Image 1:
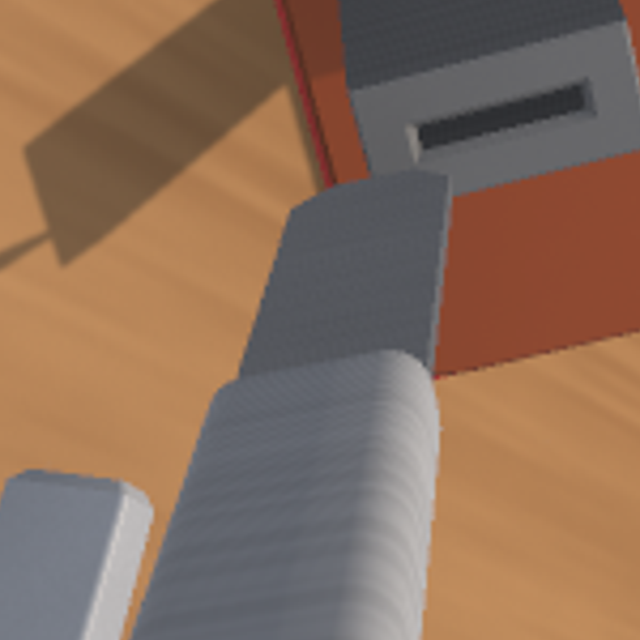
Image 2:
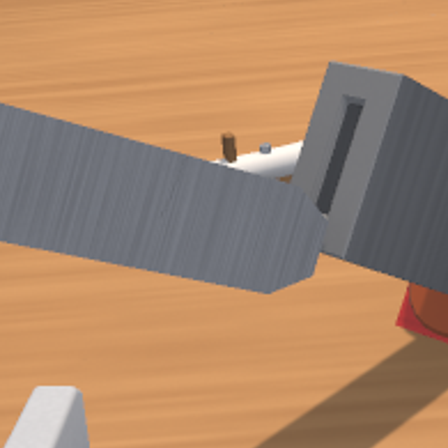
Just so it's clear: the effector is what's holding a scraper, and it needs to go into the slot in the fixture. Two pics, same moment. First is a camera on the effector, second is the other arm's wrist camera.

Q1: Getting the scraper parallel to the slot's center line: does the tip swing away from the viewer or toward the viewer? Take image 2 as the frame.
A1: away

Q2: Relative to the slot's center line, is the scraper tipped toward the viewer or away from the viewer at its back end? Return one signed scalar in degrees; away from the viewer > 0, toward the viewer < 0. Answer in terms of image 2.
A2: 9

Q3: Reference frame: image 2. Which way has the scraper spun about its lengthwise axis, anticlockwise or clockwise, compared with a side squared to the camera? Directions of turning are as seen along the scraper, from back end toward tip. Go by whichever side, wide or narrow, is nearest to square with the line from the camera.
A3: clockwise
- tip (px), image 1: (375, 181)
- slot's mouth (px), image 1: (500, 121)
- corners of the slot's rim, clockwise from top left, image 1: (415, 130), (581, 87), (587, 112), (421, 154)
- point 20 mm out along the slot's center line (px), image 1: (518, 196)
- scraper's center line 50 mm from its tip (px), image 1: (344, 324)
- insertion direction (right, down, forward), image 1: [0.09, -0.47, 0.88]
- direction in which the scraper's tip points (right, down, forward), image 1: [0.20, -0.34, 0.92]
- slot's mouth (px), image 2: (334, 157)
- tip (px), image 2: (318, 248)
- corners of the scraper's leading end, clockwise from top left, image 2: (324, 220), (328, 222), (312, 276), (308, 274)
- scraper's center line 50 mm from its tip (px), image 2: (33, 180)
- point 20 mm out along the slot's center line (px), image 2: (253, 121)
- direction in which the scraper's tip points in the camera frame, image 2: [0.74, 0.16, 0.65]
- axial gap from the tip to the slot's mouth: 0.6 mm
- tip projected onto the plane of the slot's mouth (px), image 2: (320, 249)
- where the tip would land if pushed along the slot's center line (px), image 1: (375, 179)
